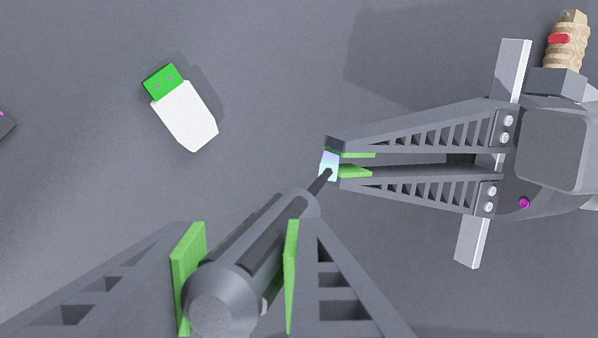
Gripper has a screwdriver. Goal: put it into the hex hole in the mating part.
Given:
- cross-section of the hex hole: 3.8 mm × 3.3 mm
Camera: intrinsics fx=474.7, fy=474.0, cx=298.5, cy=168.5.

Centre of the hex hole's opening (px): (328, 172)
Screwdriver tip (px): (328, 171)
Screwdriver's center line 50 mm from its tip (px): (291, 216)
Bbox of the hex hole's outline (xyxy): [323, 167, 333, 176]
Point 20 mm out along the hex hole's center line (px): (325, 186)
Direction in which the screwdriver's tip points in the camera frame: [0.24, -0.21, 0.95]
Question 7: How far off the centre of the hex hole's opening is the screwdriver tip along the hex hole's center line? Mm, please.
Hard to tell from nearly end-on: roughly 0 to 8 mm. A look from the side would settle it.
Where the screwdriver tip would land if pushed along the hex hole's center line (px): (329, 167)
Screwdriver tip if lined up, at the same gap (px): (327, 176)
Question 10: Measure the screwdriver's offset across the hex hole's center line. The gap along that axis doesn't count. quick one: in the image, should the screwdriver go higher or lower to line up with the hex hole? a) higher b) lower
b
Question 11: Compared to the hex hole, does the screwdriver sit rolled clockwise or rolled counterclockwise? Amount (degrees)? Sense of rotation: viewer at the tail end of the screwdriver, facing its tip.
Hard to tell from this view: probably between 26° clockwise and 1° counterclockwise. A closer look or another angle would help.
